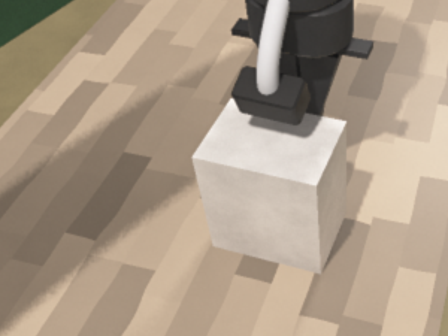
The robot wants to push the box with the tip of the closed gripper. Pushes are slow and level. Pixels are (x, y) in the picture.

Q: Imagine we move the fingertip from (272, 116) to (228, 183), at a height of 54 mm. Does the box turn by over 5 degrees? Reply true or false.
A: true
